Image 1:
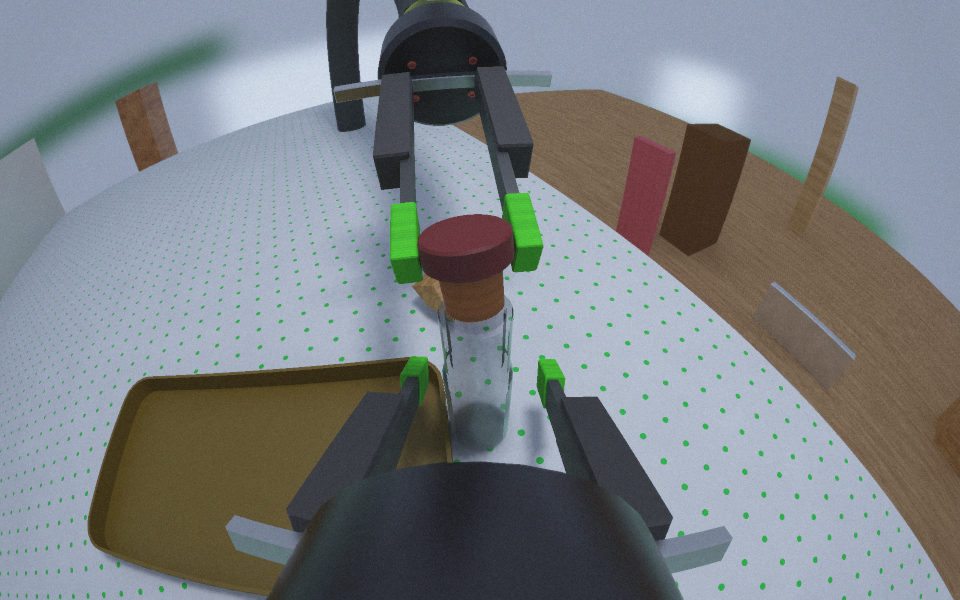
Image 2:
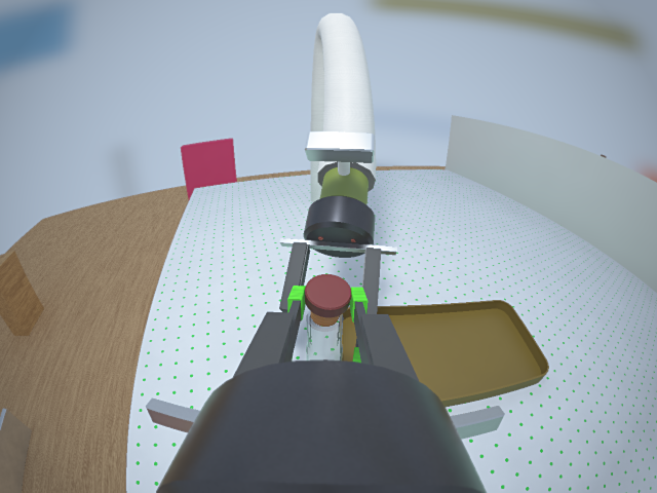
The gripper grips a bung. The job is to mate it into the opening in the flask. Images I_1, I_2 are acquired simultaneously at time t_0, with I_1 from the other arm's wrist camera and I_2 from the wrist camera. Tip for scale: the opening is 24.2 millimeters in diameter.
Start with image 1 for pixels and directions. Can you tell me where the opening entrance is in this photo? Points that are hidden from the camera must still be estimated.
(475, 311)

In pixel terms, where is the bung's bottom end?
(475, 304)

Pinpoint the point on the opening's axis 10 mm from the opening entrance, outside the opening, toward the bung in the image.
(474, 291)

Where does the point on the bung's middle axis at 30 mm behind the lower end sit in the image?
(463, 232)

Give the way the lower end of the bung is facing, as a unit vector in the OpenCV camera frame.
[0.12, 0.82, 0.55]

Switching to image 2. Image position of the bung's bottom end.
(324, 314)

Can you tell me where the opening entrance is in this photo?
(324, 318)

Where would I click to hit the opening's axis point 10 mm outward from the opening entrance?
(324, 308)

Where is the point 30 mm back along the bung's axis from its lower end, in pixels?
(328, 290)

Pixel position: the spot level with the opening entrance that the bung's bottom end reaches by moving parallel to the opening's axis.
(324, 318)

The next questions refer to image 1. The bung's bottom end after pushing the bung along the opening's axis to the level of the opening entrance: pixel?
(475, 311)

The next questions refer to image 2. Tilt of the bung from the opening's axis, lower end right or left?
left

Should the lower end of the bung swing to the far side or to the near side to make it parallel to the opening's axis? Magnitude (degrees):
near side, 10°

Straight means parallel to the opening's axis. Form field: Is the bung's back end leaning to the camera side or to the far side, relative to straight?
The back end leans 10° to the camera side.
